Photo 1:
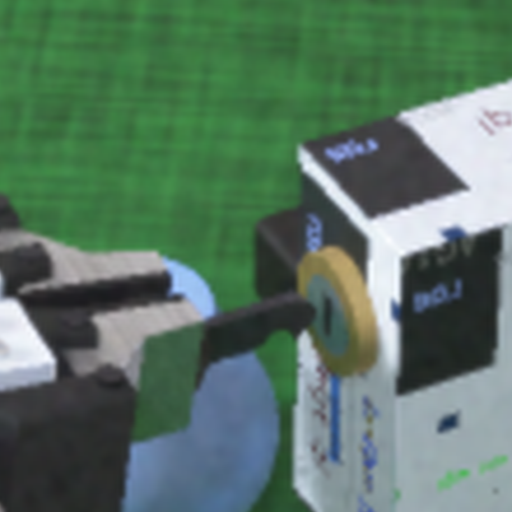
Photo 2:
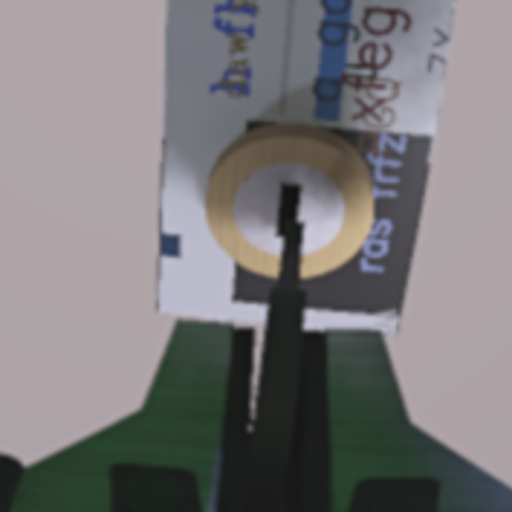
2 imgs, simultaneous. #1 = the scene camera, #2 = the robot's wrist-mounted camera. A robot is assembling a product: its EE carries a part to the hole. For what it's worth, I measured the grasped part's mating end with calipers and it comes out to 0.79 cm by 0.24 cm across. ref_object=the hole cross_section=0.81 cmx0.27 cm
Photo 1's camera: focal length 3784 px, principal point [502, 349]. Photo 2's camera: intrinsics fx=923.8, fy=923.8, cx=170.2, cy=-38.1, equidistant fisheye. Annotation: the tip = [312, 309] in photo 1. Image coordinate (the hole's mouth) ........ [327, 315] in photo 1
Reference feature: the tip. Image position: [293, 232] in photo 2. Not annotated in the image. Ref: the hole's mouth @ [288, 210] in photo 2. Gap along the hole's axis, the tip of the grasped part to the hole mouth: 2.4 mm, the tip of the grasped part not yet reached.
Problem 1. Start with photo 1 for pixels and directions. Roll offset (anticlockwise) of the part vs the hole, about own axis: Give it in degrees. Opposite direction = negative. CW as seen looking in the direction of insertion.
+1
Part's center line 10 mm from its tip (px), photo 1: [257, 326]
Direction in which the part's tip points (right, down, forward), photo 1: [0.86, -0.28, 0.42]
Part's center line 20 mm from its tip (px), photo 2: [282, 336]
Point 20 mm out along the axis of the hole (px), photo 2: [277, 311]
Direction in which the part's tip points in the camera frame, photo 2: [0.17, -0.30, 0.94]
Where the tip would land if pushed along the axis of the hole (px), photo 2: [294, 221]
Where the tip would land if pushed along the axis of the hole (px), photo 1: [325, 305]
